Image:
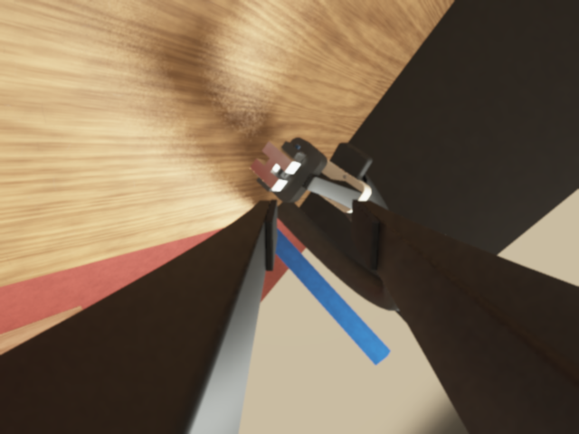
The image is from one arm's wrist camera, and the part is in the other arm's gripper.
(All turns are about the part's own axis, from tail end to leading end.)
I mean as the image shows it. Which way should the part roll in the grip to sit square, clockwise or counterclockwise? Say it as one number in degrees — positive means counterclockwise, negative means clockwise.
+6
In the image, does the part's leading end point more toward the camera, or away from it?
toward
